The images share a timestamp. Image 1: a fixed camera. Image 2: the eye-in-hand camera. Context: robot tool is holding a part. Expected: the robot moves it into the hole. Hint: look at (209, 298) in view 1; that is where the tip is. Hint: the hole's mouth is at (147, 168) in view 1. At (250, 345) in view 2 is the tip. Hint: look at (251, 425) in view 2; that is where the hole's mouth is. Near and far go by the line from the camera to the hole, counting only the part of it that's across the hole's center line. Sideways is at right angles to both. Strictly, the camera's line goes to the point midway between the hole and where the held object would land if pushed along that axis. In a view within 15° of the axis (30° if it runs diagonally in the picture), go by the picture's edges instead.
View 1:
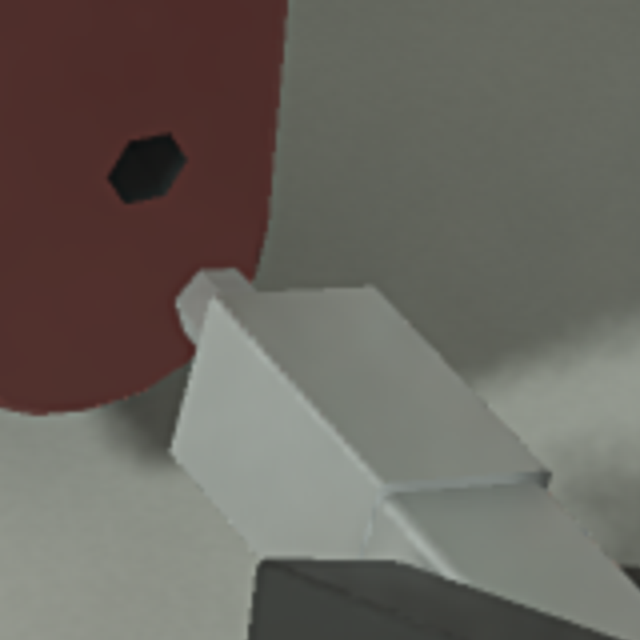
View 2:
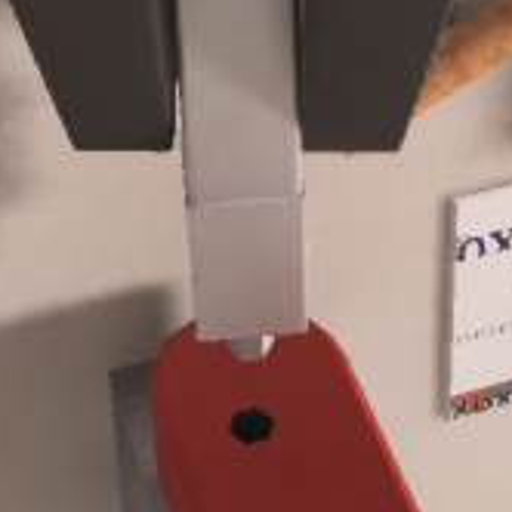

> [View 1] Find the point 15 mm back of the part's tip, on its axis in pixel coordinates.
(346, 453)
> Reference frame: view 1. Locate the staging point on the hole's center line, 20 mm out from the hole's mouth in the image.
(310, 388)
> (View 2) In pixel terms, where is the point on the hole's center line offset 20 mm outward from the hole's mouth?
(248, 280)
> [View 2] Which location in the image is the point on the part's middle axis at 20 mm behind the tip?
(243, 200)
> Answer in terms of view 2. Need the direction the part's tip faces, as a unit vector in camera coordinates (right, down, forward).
[0.04, 0.74, 0.67]
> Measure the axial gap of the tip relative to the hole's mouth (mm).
9 mm
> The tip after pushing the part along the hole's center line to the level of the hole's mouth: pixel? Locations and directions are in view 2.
(251, 410)
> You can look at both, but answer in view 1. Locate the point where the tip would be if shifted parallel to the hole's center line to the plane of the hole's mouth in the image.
(135, 199)
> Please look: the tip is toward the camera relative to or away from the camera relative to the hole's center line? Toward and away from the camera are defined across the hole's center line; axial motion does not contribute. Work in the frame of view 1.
away
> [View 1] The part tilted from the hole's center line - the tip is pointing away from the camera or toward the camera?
away
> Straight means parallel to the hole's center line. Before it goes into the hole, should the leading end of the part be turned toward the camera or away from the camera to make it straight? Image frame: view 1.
toward
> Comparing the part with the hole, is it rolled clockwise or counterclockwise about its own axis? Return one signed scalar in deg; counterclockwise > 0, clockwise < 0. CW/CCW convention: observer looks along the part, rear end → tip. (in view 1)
-12
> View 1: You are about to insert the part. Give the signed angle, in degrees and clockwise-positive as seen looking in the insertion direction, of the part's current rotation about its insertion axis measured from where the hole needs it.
+12°
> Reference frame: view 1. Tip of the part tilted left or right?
Left
